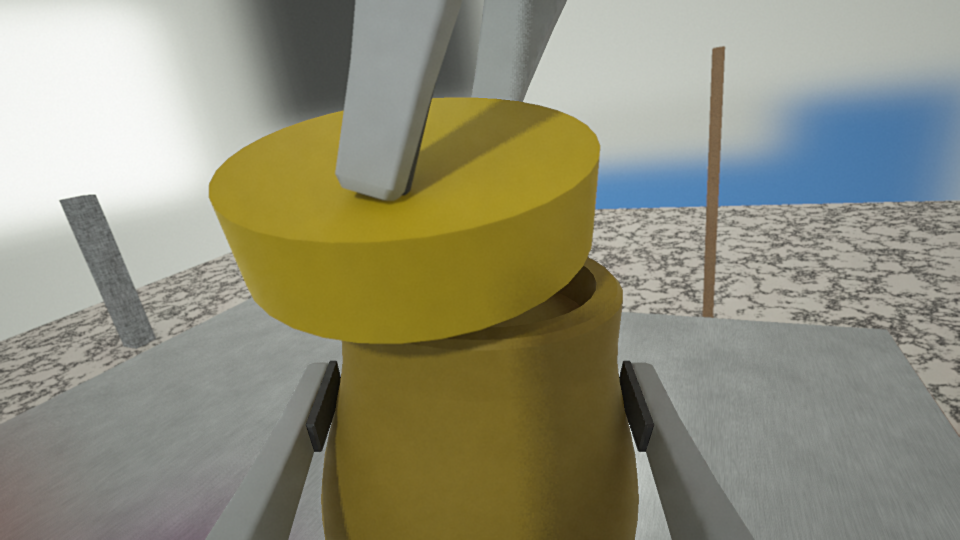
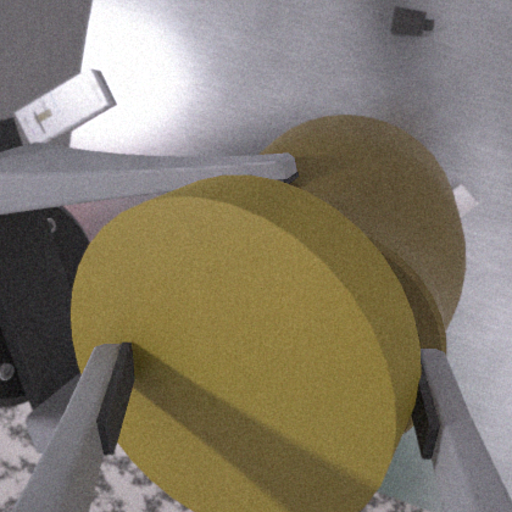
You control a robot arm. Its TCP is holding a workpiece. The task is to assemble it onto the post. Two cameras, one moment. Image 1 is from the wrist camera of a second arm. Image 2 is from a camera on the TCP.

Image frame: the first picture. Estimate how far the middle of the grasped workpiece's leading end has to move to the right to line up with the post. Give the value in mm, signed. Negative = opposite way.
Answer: 10.2
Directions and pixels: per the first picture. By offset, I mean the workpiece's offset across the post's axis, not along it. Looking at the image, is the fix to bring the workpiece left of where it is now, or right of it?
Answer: The fix is to bring it right.
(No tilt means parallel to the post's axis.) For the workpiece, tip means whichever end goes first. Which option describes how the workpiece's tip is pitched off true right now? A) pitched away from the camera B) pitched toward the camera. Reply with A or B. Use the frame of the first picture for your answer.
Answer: A
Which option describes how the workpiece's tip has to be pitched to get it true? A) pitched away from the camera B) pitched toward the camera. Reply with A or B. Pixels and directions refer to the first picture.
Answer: B
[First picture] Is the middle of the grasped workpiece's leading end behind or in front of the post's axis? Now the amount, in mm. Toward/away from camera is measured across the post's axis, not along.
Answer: 4.7 mm in front
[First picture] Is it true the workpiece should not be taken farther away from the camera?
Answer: No
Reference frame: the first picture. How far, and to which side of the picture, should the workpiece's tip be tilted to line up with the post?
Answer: 4° to the left
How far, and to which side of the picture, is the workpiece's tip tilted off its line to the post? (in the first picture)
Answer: 4° to the right
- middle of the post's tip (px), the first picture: (479, 275)
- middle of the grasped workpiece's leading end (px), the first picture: (422, 229)
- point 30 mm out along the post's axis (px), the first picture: (479, 108)
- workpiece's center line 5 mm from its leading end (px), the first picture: (418, 203)
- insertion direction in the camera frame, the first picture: [0.00, 0.94, 0.35]
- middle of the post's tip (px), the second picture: (306, 350)
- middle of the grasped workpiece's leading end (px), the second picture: (257, 334)
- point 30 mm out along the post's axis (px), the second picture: (273, 460)
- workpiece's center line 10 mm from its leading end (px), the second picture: (227, 363)
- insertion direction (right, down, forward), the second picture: [0.20, -0.32, 0.92]
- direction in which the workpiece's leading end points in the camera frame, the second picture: [0.44, -0.28, 0.85]
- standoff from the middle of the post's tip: 10.5 mm
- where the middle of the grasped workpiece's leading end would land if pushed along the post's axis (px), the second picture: (270, 306)
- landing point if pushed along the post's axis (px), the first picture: (424, 285)
